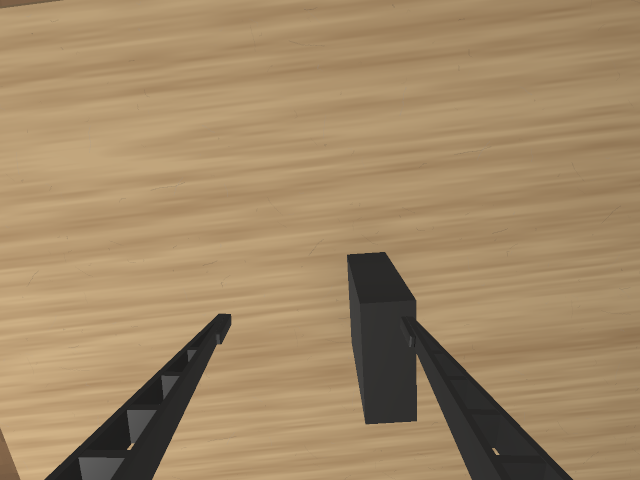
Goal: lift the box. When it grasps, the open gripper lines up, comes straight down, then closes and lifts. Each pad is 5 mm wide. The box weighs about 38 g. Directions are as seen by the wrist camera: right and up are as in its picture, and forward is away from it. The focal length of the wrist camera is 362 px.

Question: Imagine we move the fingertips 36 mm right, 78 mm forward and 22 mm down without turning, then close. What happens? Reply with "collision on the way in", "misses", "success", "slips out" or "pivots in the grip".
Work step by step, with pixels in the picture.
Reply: Open fingertips: [321, 326] and [430, 328]
Their height above the table: 43 mm
Way in: clear.
The fingers overlap it by 40 mm from their tips.
Width at the pads: 26 mm
Once gripped, the pads press on it about 5° from head-on.
Weight: about 38 g
Center of mass: [376, 325], 2 mm horizontally from the middle of where it's gripped
The pads can hold that.
Answer: success

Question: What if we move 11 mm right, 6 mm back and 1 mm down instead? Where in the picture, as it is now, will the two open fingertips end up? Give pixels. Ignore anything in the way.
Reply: [256, 324] and [431, 327]

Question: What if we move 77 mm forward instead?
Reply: [262, 291] and [372, 292]
